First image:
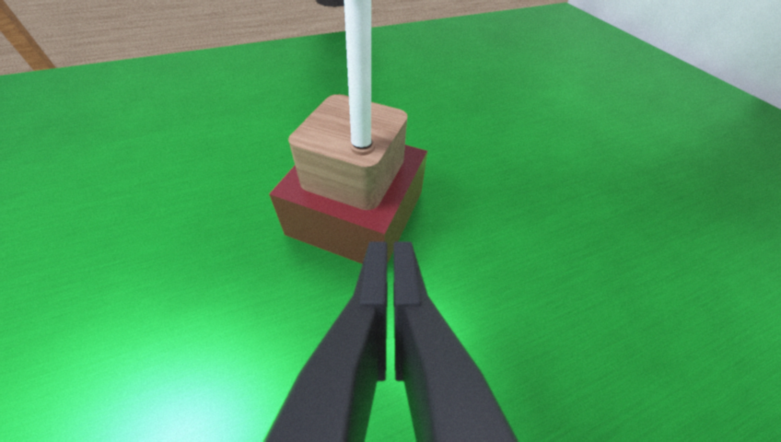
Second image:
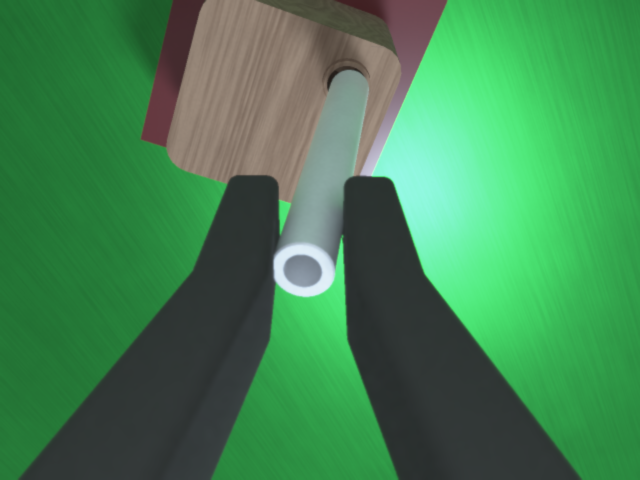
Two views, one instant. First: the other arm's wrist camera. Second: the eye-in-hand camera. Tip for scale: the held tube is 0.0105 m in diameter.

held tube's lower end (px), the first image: (361, 141)
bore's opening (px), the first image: (362, 143)
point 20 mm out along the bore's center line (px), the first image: (361, 110)
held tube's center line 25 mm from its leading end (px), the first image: (360, 95)
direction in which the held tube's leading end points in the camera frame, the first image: [-0.04, 0.71, 0.70]
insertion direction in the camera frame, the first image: [-0.03, 0.62, 0.78]
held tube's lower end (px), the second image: (349, 89)
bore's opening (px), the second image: (346, 85)
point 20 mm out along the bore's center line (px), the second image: (348, 111)
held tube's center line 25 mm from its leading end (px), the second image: (340, 122)
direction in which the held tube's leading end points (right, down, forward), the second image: [0.12, -0.51, 0.85]
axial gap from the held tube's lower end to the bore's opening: 1.8 mm
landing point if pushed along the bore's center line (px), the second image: (349, 86)
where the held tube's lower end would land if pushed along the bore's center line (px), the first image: (361, 144)
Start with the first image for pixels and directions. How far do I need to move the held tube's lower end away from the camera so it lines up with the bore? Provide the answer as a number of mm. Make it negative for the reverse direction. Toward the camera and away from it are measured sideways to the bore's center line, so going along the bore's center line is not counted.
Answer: 0.7
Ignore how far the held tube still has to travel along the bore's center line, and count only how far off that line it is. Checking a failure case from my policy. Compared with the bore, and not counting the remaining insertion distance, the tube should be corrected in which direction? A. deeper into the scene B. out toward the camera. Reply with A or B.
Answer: A
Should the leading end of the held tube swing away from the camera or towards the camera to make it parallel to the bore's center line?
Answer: away
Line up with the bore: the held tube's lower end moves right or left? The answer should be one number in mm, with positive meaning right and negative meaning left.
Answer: 0.5
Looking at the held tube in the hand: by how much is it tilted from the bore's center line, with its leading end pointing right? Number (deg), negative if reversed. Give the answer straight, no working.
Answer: -1
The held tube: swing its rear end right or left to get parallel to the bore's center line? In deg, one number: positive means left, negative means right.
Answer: 1
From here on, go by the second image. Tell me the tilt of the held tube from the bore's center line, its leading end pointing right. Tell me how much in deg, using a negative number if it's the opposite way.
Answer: 7
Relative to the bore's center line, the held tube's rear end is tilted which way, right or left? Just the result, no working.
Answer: left
